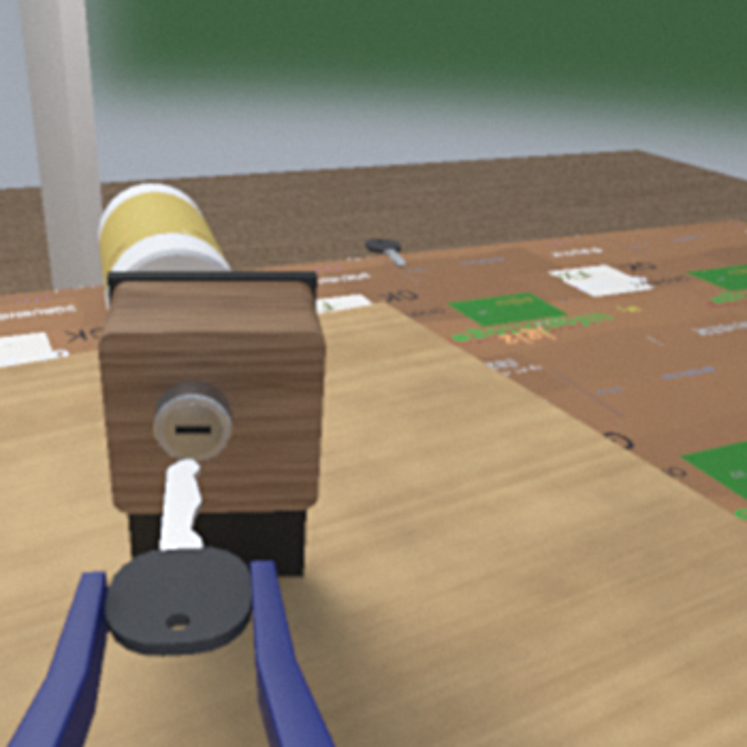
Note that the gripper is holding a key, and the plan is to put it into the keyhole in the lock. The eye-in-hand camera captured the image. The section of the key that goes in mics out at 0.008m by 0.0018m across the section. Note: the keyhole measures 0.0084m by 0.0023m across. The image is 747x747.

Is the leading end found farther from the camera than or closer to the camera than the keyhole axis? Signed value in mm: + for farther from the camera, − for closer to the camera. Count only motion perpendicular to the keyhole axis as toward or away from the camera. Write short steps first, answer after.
Leading end at (187, 463), keyhole at (192, 430)
Gap along the axis ≈ 15.6 mm
Pushed straight in, it lands at (189, 428)
Its miss has a component of 1.3 px closer to the camera
Scale that way ≈ 3.72 px/mm
Offset = 1.3 / 3.72 = 0.3 mm
=> -0.3
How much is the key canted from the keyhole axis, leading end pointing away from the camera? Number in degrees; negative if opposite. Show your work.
If it were straight, the key would be seen about 32° from end-on
It's seen about 32° from end-on
Its back end leans 32 - 32 = 0°
=> 0
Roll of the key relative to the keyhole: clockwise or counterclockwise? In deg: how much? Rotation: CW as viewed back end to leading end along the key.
Counterclockwise, 2°
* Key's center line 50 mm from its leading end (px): (178, 623)
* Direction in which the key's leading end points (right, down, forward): [-0.08, -0.50, 0.86]
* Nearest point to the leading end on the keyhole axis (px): (191, 465)
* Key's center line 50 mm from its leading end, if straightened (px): (178, 623)
